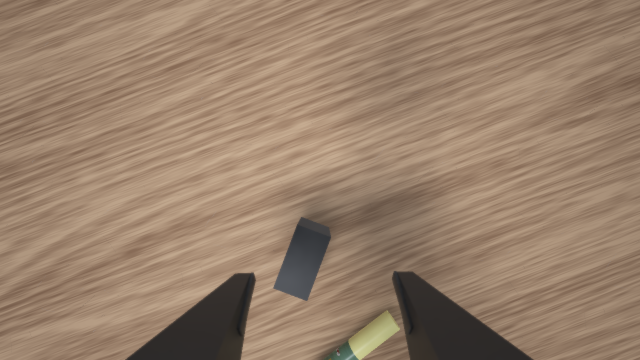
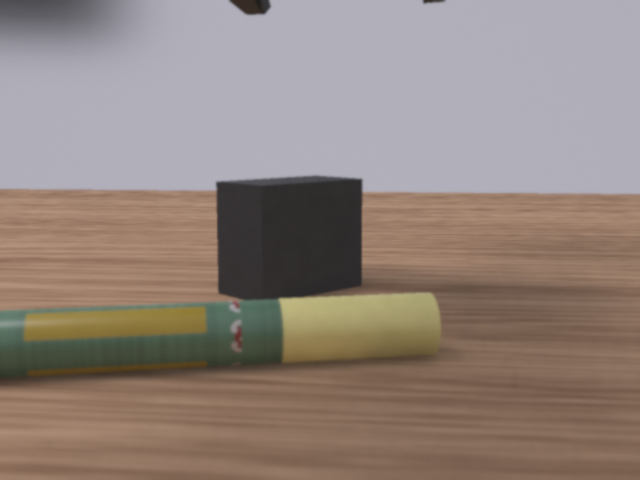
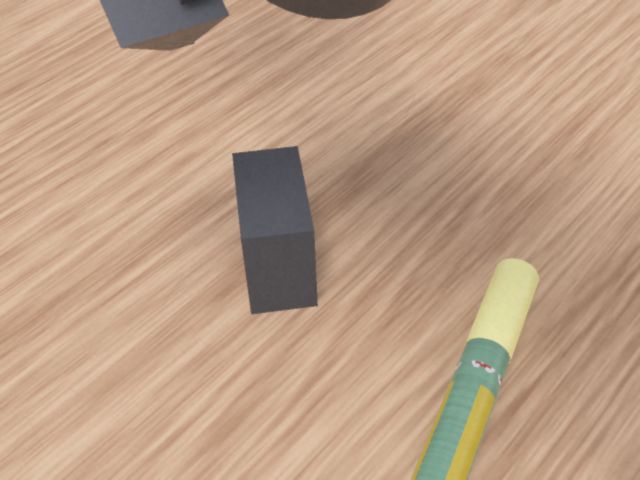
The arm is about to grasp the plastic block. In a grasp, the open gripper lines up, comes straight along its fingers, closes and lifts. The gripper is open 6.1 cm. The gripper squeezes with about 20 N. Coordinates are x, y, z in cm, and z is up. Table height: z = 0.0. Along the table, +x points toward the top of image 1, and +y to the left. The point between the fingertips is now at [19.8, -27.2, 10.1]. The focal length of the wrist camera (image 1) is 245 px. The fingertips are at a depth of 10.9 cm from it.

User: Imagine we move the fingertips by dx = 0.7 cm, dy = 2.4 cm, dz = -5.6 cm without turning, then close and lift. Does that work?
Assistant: No.

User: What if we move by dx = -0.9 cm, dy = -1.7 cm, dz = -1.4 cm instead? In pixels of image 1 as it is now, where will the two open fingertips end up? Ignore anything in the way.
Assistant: [296, 284] and [417, 283]

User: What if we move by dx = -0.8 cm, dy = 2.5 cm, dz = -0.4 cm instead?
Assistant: [203, 290] and [336, 289]
